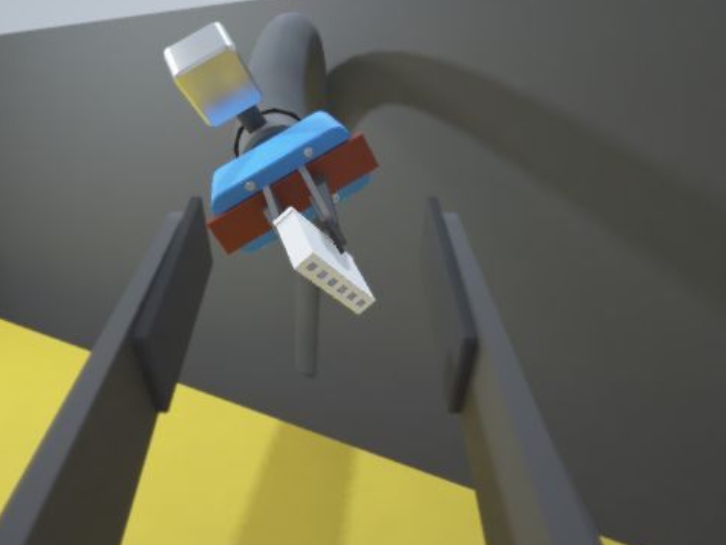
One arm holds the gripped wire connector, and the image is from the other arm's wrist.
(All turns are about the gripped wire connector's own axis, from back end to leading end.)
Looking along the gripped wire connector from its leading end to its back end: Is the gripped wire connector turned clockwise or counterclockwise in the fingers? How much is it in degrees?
14 degrees counterclockwise
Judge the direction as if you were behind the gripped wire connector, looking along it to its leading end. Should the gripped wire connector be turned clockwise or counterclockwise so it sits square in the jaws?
Counterclockwise
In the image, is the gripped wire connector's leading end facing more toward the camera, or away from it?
Toward
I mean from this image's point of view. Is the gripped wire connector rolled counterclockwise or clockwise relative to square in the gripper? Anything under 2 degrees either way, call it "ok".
Counterclockwise
